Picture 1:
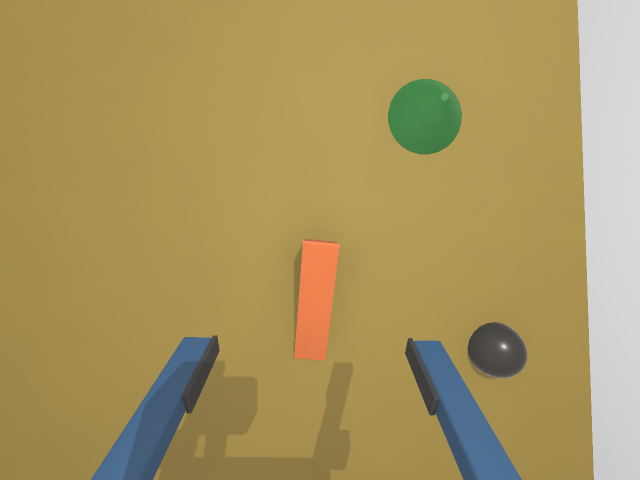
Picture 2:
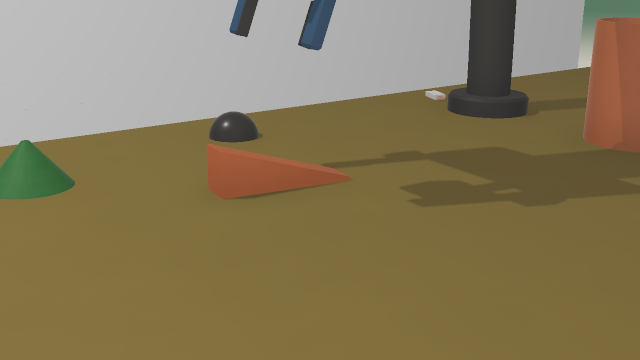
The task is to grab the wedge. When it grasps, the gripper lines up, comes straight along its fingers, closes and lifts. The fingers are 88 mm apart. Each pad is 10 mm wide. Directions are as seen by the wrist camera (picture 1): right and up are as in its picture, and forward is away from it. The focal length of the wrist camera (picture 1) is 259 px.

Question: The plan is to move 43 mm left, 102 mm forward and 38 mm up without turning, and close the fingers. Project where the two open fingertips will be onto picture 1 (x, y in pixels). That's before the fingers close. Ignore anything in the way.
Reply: [215, 251] and [317, 253]

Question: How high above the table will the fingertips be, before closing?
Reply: 4 mm

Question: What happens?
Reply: A finger hits the wedge on the way in.

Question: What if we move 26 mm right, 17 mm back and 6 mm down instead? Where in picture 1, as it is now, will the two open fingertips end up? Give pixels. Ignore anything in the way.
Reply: [268, 374] and [484, 377]

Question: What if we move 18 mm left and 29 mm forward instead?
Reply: [207, 323] and [359, 325]

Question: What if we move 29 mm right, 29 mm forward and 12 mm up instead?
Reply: [289, 301] and [439, 304]
